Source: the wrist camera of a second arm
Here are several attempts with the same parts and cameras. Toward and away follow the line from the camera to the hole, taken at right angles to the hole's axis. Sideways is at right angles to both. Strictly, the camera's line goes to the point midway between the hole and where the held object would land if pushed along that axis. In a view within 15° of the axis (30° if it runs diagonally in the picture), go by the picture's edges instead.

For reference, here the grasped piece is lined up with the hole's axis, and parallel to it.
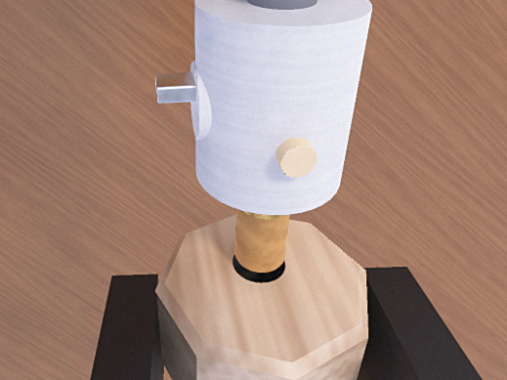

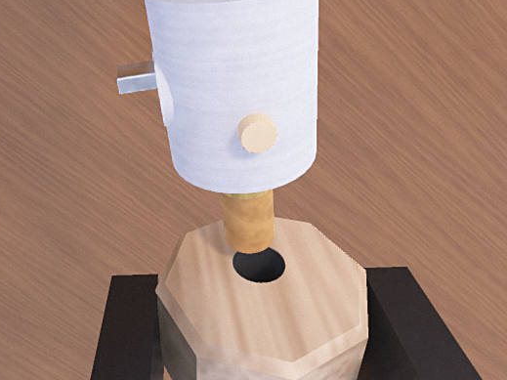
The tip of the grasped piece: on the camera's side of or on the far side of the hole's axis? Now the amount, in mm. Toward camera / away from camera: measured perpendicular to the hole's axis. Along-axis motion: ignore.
far side, 1 mm
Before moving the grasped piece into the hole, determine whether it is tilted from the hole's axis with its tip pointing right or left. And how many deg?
right, 6 deg
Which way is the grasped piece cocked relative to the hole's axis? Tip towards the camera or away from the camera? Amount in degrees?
away, 1 deg
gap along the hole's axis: 5 mm

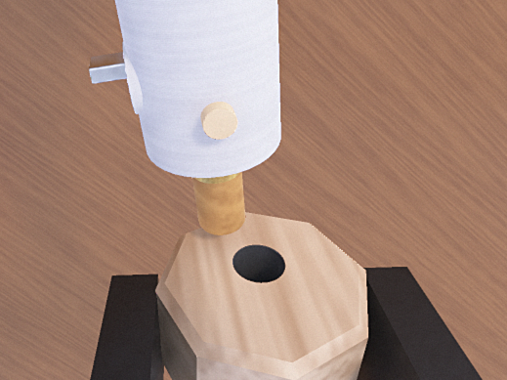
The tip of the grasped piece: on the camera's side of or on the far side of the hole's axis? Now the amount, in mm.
far side, 6 mm
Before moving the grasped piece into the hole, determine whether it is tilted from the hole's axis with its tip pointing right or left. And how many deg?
right, 6 deg
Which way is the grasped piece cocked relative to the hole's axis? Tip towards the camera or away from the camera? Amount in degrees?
away, 2 deg
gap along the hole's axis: 5 mm

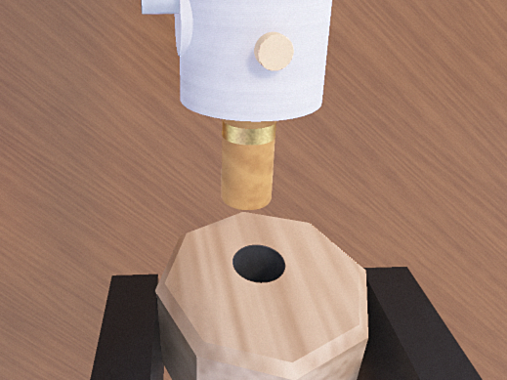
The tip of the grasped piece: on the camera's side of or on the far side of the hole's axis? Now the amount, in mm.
far side, 4 mm
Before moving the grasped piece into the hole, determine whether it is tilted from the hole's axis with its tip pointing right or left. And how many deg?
right, 1 deg
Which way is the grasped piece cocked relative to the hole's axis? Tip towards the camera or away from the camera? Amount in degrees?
towards, 8 deg
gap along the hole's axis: 11 mm

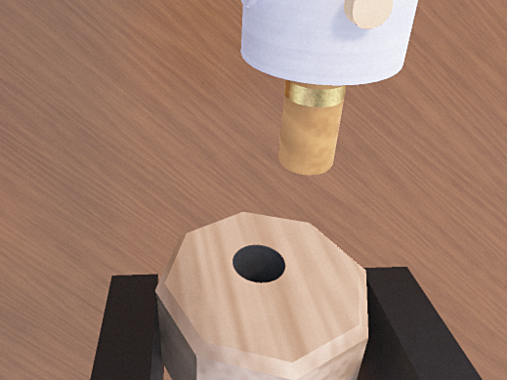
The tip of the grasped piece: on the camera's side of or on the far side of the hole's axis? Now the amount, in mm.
far side, 4 mm
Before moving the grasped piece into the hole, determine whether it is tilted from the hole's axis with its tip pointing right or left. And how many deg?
0 deg
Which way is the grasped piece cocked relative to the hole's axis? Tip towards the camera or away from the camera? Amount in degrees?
0 deg
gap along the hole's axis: 20 mm

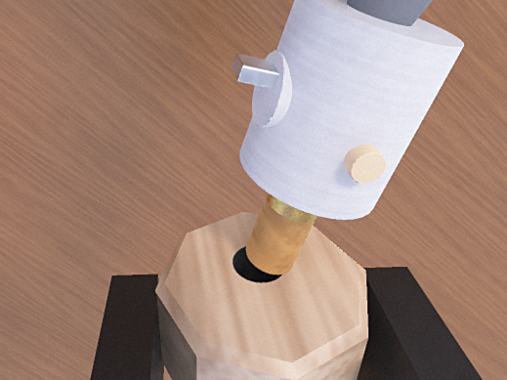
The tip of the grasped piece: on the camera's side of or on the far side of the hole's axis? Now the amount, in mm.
0 mm
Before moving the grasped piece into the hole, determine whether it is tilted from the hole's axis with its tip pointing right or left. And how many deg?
left, 15 deg
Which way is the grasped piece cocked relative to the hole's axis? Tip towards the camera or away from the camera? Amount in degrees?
towards, 5 deg
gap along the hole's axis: 1 mm

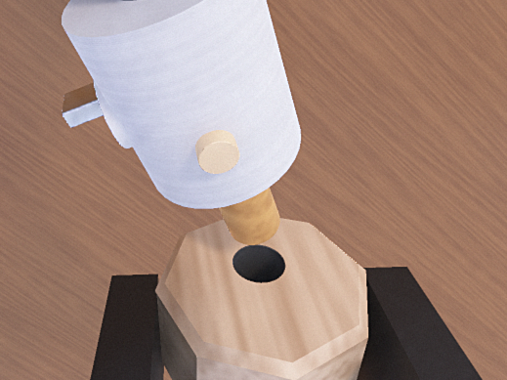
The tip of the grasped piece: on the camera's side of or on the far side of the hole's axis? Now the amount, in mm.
camera's side, 1 mm
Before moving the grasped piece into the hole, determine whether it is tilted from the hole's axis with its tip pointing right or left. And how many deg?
right, 17 deg
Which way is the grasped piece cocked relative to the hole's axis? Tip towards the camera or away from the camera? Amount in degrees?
away, 13 deg
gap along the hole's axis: 9 mm

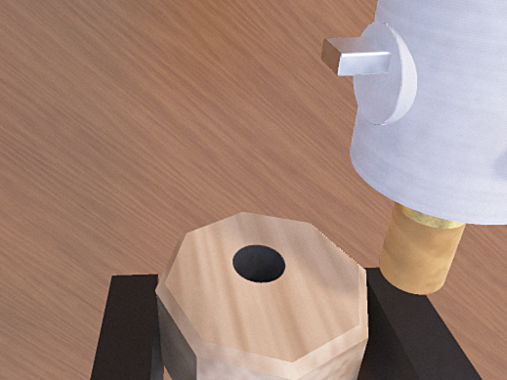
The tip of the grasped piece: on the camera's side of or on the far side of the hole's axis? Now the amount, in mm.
camera's side, 6 mm
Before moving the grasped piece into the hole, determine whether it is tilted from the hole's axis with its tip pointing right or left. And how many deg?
0 deg
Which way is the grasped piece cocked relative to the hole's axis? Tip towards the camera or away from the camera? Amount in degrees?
0 deg
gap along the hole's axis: 11 mm
